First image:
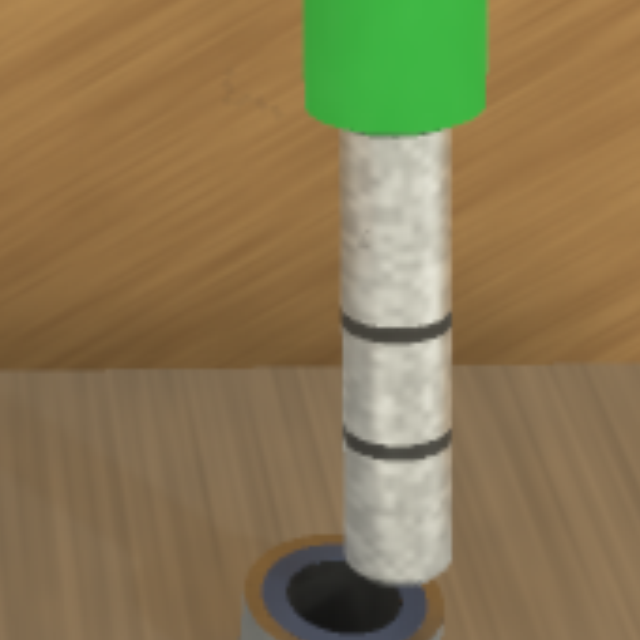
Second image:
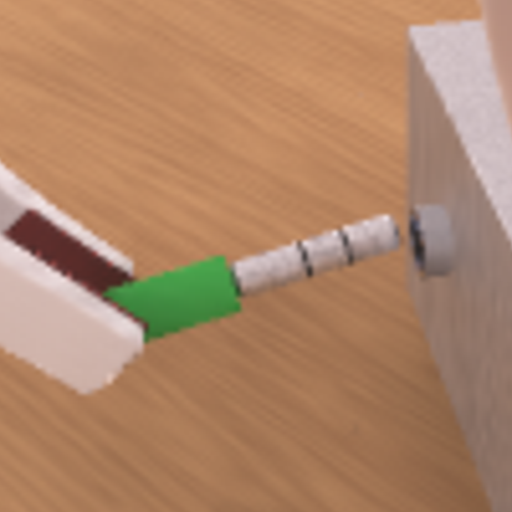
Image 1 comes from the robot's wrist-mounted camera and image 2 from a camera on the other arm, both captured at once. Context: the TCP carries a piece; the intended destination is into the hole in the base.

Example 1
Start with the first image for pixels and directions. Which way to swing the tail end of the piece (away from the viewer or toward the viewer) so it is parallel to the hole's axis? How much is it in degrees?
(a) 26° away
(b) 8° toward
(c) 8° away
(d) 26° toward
b

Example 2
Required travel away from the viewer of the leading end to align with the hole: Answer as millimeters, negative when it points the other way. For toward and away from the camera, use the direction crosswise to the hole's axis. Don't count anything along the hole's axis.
0.4

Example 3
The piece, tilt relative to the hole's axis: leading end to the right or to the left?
Right
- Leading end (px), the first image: (398, 568)
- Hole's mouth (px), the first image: (344, 597)
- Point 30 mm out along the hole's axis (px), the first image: (390, 175)
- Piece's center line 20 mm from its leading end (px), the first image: (396, 265)
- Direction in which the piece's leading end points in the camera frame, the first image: [0.07, 0.93, 0.35]
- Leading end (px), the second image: (396, 230)
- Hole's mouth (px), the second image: (417, 243)
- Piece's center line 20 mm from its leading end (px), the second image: (288, 265)
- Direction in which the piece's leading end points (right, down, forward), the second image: [0.94, -0.33, 0.12]
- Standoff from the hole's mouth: 3.1 mm
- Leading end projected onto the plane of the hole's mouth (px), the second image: (413, 228)
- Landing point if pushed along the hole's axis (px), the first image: (393, 608)

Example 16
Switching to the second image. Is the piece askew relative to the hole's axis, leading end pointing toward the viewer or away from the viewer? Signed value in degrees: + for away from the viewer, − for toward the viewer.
-2

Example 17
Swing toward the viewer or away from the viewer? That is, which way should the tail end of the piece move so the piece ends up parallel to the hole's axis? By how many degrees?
2° toward
